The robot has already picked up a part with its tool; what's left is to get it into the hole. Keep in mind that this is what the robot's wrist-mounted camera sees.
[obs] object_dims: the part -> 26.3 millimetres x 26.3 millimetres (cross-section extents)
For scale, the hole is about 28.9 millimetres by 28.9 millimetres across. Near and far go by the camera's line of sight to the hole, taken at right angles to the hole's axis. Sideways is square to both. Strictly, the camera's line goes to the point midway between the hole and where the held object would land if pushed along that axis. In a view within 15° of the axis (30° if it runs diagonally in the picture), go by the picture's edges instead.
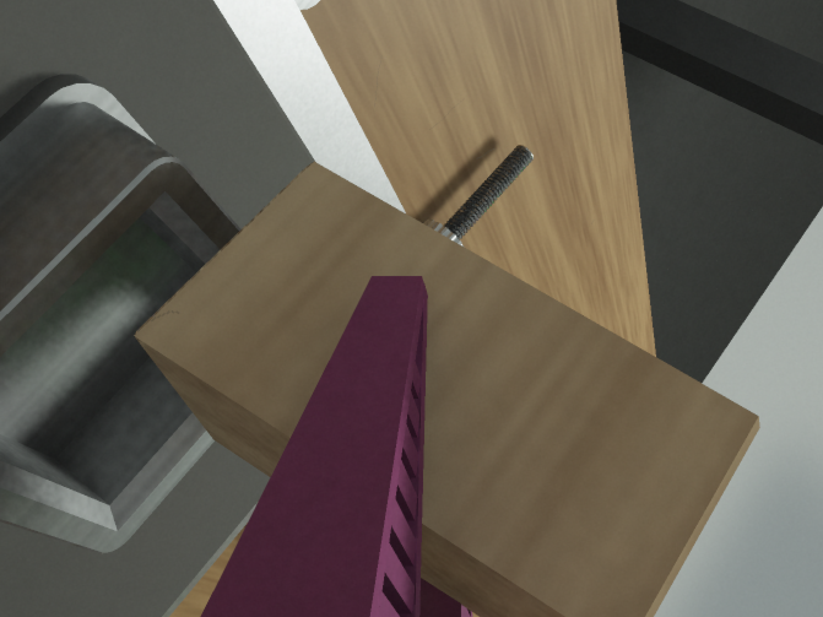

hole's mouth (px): (138, 378)
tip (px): (256, 305)
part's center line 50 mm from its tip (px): (626, 535)
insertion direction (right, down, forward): [-0.81, -0.49, 0.31]
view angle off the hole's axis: 51 degrees
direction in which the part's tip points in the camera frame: [-0.85, -0.49, 0.19]
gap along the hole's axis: 4.9 mm
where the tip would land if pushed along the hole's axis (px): (227, 285)
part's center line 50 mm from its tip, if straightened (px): (610, 549)
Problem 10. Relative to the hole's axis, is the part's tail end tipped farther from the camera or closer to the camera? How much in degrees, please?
farther, 7 degrees
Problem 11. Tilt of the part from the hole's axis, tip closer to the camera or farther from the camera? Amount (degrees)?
closer, 7 degrees
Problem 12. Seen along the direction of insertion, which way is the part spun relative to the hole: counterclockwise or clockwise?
It's spun clockwise.
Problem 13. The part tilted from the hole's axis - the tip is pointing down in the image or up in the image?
down
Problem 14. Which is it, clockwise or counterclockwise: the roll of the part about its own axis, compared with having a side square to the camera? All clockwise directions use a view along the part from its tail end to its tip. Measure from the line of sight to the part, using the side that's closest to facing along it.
clockwise
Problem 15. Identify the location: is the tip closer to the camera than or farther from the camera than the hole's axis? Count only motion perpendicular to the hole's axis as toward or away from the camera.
farther
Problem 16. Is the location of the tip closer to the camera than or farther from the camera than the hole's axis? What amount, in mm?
farther, 0.9 mm
